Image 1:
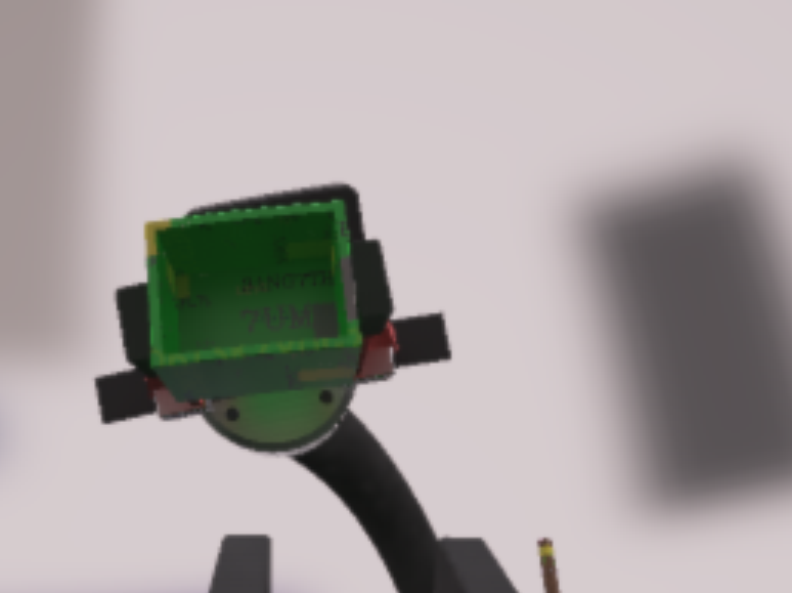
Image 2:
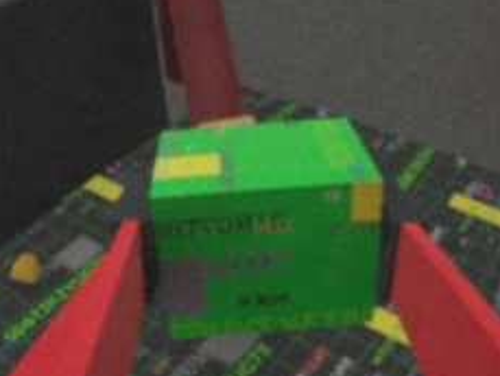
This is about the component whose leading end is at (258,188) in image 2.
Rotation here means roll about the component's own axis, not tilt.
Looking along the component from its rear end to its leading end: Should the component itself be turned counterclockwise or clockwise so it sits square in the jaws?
clockwise
